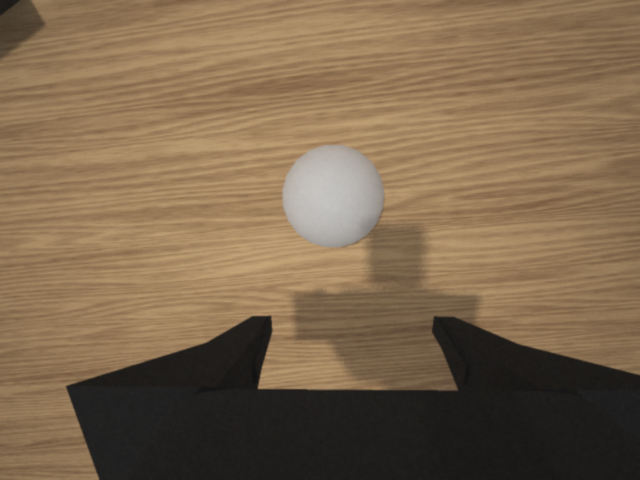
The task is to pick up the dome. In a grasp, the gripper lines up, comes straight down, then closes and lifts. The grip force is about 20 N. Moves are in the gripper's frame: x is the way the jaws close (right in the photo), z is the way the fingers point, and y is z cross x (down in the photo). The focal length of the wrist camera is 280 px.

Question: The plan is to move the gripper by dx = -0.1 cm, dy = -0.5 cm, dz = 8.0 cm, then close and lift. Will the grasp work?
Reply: No.
